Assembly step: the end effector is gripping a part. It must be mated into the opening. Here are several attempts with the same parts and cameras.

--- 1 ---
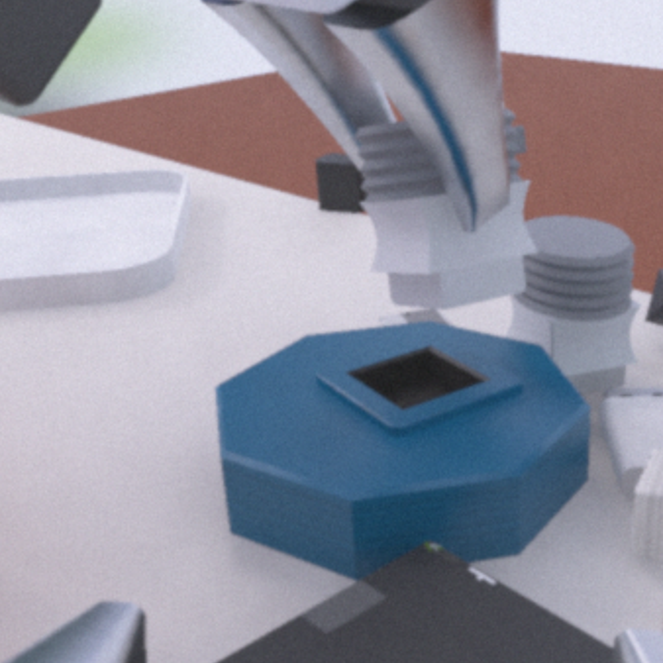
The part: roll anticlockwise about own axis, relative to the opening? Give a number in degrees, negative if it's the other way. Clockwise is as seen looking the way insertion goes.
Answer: -1
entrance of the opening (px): (417, 375)

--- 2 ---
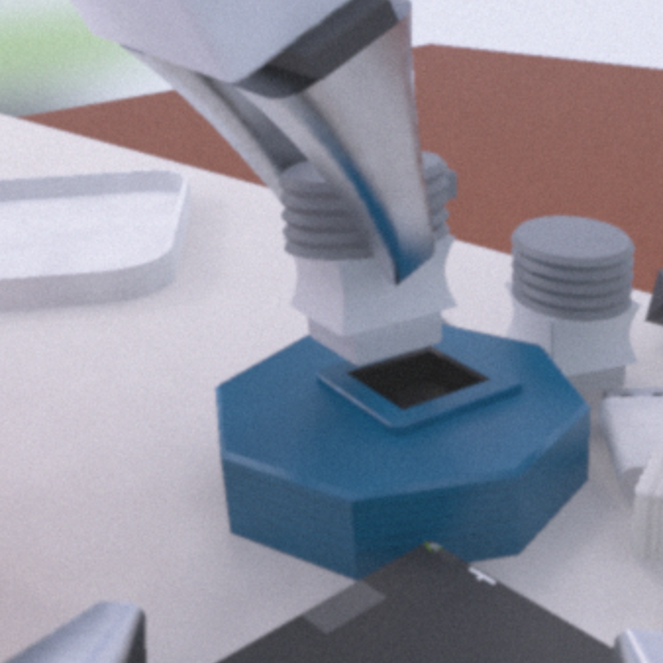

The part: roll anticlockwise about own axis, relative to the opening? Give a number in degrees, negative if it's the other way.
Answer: -2
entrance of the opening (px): (417, 375)

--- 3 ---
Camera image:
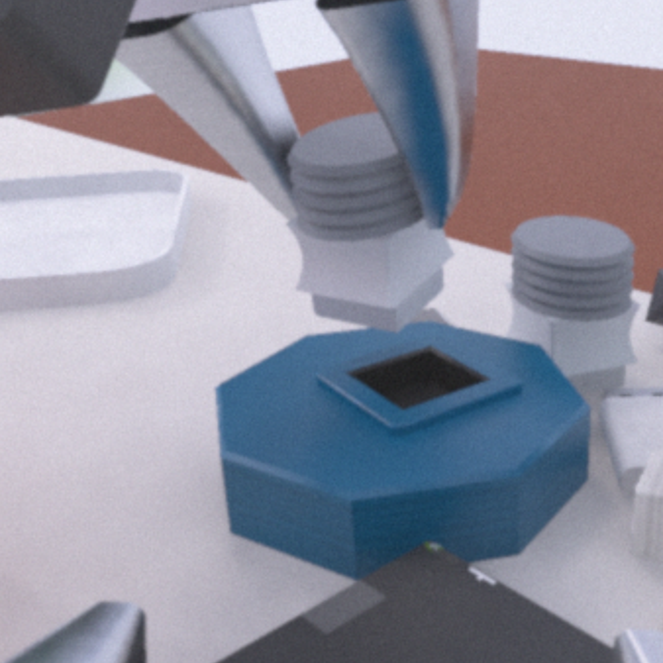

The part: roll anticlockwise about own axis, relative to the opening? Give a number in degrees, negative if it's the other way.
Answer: 27
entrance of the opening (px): (417, 375)

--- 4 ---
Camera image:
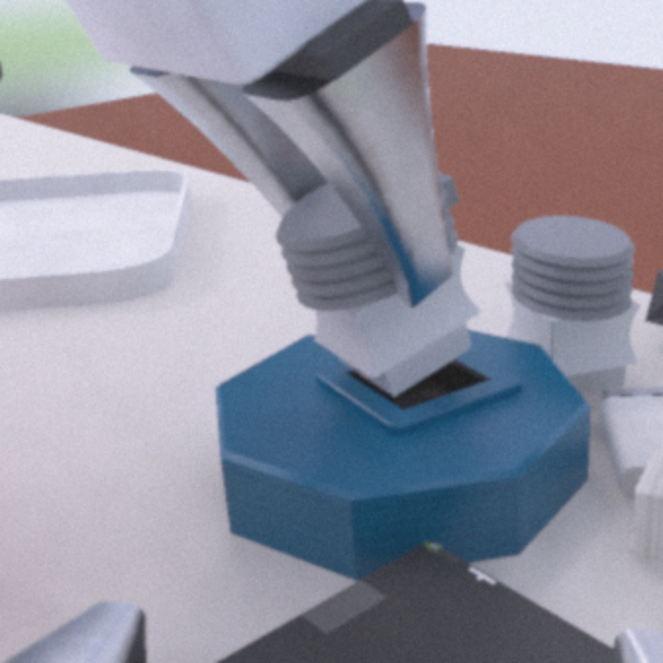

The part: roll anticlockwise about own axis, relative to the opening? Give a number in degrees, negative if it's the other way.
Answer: 0
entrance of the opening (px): (417, 375)

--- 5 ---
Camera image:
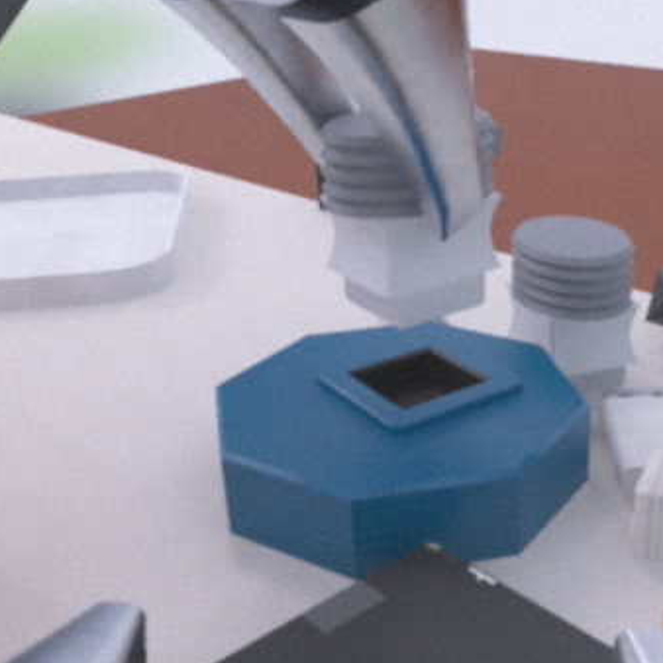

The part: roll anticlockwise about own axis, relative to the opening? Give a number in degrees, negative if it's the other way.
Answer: 0
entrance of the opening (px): (417, 375)

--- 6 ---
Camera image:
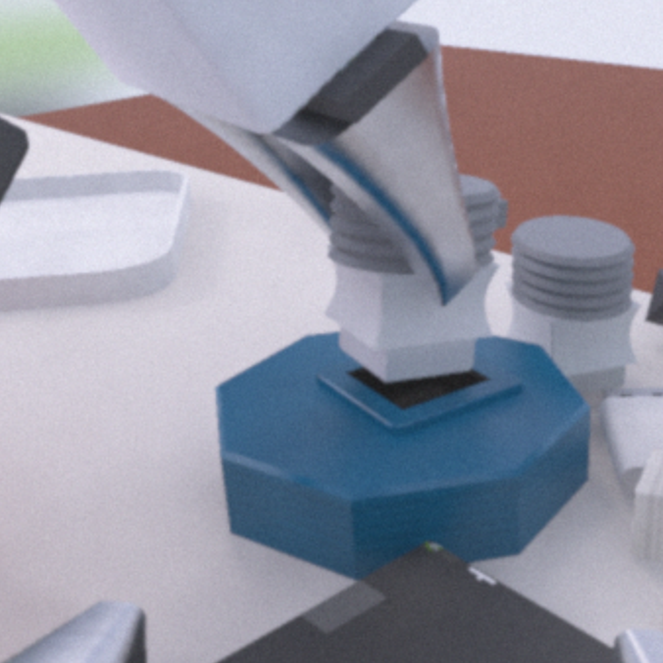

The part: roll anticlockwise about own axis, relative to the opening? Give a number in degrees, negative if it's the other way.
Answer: -5
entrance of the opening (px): (417, 375)

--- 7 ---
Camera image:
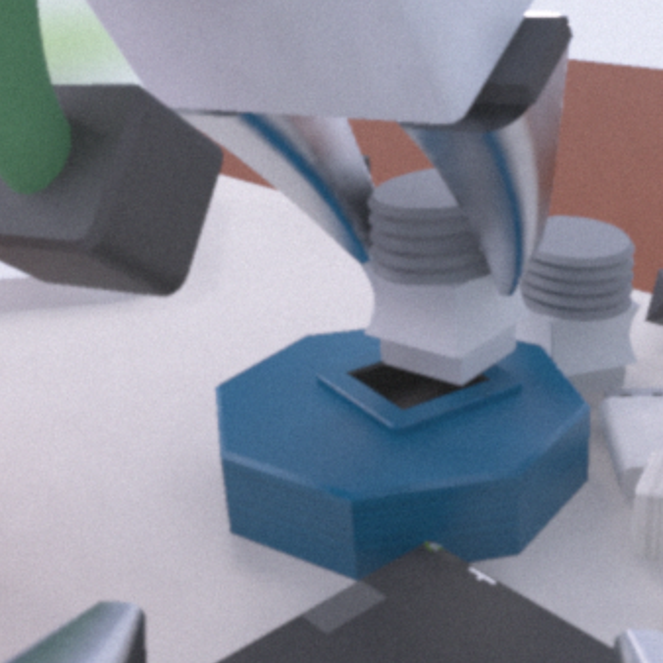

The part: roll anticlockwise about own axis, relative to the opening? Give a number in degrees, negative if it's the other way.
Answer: 19
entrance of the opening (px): (417, 375)

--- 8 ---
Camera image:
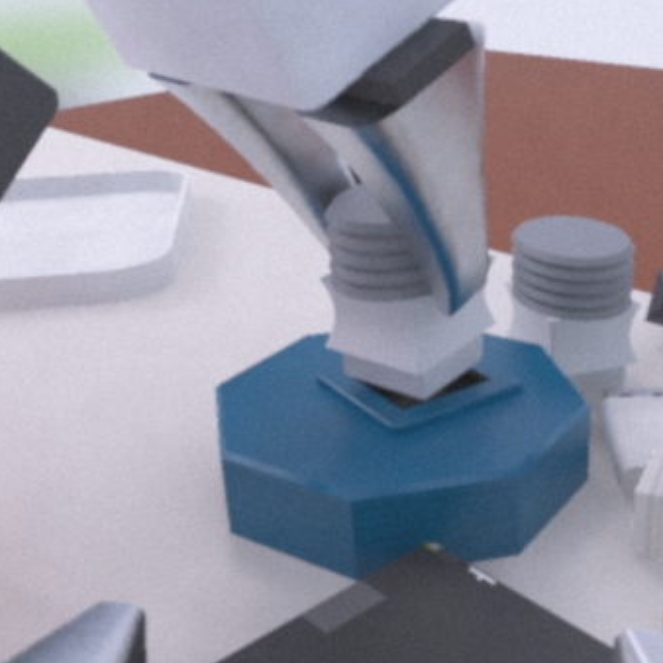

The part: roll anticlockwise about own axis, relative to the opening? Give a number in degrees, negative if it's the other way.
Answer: 19
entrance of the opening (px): (417, 375)
